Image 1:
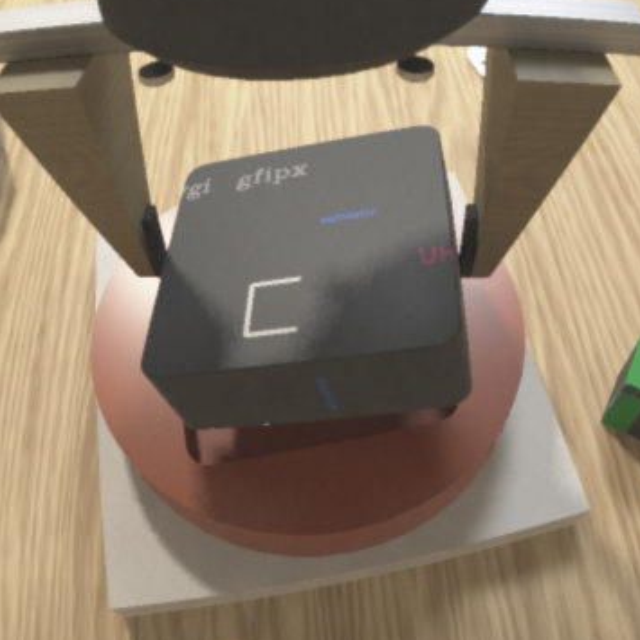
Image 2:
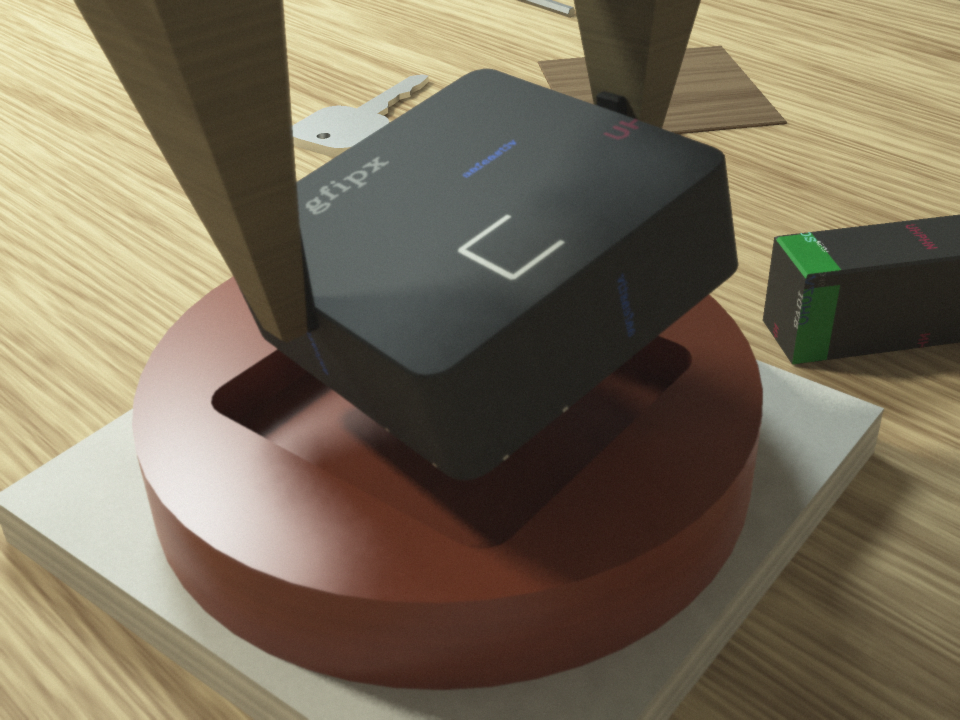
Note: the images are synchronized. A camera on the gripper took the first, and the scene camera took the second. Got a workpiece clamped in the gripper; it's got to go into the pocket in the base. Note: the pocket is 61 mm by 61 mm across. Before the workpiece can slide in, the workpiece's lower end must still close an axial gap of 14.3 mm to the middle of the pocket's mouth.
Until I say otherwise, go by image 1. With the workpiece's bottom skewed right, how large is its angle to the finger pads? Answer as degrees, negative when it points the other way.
13
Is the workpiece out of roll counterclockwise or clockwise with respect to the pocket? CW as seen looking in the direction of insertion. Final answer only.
Clockwise
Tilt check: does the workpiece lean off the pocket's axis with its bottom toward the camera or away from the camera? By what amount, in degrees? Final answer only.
Toward, 5 degrees
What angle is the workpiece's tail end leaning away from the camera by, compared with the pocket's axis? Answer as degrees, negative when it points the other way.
5
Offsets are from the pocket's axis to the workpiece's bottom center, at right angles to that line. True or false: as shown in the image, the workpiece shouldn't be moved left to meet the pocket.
False
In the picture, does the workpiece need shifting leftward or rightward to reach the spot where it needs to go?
It needs shifting leftward.
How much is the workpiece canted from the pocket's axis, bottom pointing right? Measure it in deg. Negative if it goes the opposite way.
12
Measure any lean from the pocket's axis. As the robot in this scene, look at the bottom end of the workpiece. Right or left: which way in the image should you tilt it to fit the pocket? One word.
left
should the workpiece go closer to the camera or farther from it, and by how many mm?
farther from the camera, 3.1 mm
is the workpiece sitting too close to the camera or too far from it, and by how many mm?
too close to the camera, 3.1 mm
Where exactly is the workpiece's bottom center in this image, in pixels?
(325, 301)
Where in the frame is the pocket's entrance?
(302, 327)
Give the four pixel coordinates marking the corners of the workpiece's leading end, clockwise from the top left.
(218, 225), (450, 187), (474, 404), (180, 432)
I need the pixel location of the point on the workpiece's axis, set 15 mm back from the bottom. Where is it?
(306, 255)
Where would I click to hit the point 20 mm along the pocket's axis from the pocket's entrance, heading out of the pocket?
(296, 276)
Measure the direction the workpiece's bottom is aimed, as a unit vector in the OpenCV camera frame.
[0.22, 0.65, 0.73]
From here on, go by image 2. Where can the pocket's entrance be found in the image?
(455, 377)
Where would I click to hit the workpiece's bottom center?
(490, 298)
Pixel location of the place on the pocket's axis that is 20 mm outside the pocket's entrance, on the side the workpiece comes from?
(450, 276)
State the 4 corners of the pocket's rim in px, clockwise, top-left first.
(197, 401), (431, 247), (703, 353), (488, 559)
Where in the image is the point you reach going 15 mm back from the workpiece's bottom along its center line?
(467, 225)
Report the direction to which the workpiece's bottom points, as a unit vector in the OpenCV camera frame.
[0.24, 0.73, 0.64]
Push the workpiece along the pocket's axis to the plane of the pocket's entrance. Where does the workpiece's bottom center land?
(491, 369)
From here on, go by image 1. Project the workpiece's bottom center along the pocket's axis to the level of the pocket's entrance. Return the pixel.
(328, 336)
